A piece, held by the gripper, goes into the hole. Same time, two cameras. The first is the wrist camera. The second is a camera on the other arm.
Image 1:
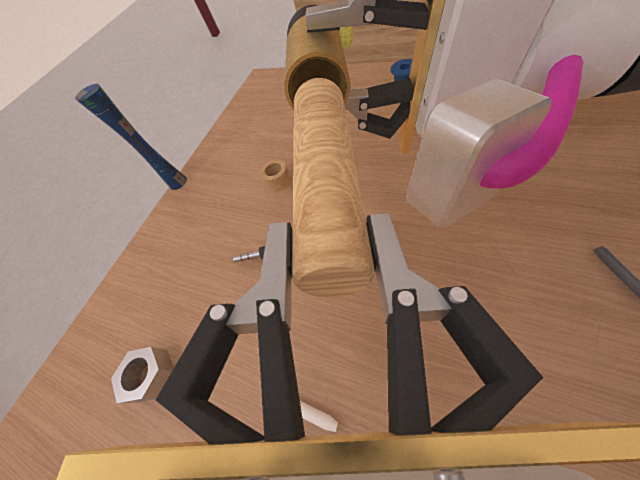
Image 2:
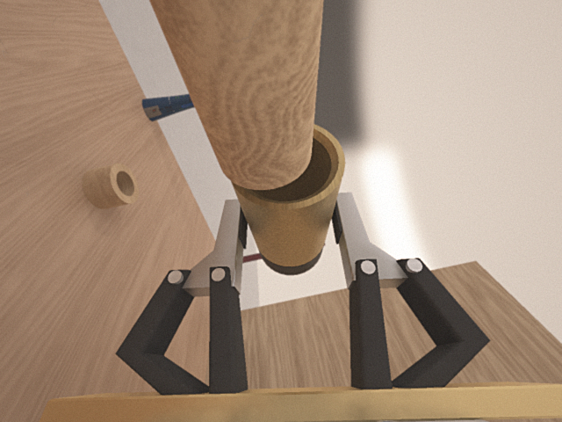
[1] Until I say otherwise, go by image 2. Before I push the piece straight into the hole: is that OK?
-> No. Shift the piece 6.3 mm to the right. Then push it straight in.
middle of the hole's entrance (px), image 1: (317, 89)
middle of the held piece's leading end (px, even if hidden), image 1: (318, 102)
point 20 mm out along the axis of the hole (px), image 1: (319, 108)
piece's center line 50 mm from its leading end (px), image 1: (323, 157)
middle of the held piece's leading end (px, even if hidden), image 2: (265, 156)
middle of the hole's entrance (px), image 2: (285, 159)
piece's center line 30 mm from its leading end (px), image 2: (249, 56)
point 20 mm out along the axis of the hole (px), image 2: (282, 104)
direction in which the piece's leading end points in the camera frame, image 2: [0.06, 0.50, 0.86]
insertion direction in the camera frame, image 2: [0.07, 0.50, 0.86]
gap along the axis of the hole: 1.9 mm
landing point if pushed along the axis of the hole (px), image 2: (266, 160)
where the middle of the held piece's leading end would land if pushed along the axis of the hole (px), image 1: (318, 100)

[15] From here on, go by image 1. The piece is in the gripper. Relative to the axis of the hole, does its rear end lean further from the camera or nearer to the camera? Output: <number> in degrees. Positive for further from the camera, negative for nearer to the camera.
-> 0.0
